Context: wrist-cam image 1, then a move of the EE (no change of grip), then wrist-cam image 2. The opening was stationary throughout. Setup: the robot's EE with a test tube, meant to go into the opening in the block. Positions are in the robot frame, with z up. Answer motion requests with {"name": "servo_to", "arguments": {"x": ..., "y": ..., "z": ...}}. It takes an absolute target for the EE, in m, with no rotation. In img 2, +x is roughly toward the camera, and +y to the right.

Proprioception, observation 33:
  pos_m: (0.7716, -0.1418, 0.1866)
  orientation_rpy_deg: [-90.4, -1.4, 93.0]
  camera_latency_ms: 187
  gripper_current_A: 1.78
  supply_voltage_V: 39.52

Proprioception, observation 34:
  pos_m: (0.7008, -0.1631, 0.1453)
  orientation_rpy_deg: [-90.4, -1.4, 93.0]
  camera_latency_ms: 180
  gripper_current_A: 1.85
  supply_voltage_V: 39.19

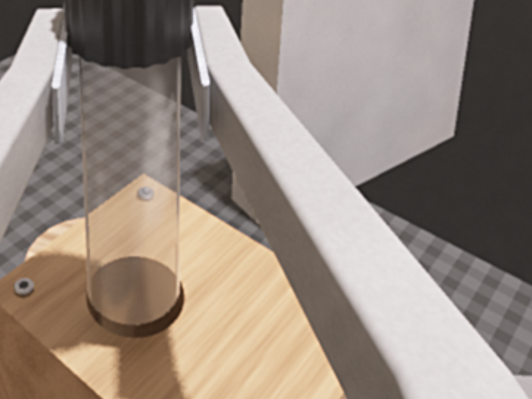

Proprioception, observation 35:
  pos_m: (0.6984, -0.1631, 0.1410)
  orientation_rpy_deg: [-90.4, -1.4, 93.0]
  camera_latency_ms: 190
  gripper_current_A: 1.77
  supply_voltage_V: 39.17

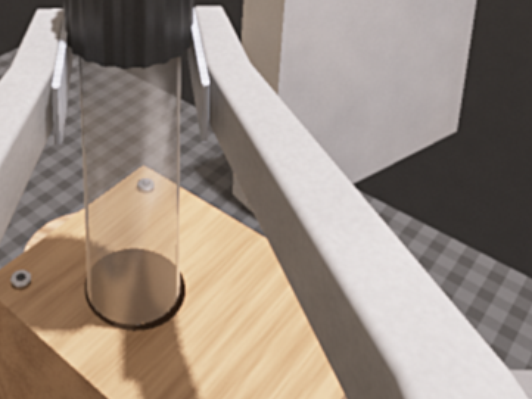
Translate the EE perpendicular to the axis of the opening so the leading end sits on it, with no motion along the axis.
{"name": "servo_to", "arguments": {"x": 0.6974, "y": -0.1628, "z": 0.1410}}

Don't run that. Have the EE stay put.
{"name": "servo_to", "arguments": {"x": 0.6984, "y": -0.1631, "z": 0.1410}}

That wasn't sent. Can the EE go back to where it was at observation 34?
{"name": "servo_to", "arguments": {"x": 0.7008, "y": -0.1631, "z": 0.1453}}
